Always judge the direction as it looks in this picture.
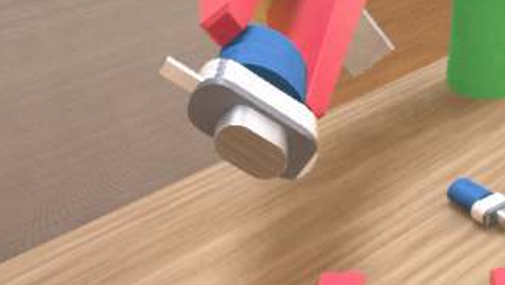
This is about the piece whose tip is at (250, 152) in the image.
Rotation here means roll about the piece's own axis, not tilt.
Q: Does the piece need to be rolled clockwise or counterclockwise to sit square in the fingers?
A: clockwise
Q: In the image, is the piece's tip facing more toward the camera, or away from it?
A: toward
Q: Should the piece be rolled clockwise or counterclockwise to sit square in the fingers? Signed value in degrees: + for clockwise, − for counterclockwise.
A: 16
